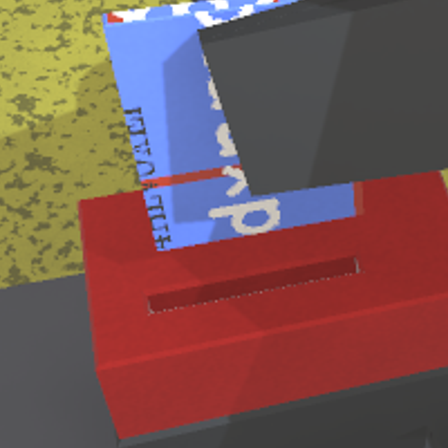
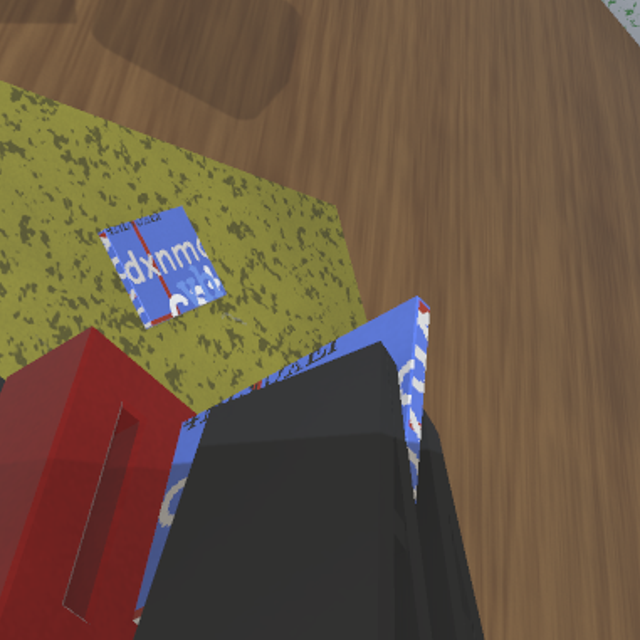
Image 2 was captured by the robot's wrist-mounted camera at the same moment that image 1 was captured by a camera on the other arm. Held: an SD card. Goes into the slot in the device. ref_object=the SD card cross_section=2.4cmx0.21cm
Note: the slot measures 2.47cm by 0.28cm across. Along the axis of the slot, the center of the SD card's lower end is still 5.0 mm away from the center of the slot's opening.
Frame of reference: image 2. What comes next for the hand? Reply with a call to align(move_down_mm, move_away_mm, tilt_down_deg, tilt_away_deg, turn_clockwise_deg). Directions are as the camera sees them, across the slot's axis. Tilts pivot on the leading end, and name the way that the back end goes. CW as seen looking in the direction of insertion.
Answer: align(-4.1, -0.7, 0, 0, 0)
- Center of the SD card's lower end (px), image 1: (261, 227)
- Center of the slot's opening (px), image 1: (254, 280)
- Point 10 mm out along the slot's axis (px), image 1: (244, 222)
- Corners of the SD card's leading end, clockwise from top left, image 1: (155, 239), (359, 203), (363, 215), (158, 252)
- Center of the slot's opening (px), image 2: (108, 504)
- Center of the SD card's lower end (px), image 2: (165, 521)
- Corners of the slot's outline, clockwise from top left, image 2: (125, 404), (143, 419), (88, 618), (67, 602)
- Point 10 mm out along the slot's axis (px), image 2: (180, 465)
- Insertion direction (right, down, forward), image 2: [-0.80, 0.50, 0.34]
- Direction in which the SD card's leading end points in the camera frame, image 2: [-0.80, 0.49, 0.34]
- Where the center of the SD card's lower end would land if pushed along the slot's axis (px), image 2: (129, 540)
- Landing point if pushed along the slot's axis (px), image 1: (266, 255)
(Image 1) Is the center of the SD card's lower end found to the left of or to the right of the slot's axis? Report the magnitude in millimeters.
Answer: 1.8 mm right
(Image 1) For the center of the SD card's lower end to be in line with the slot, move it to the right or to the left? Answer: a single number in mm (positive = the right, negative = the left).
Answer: -1.8
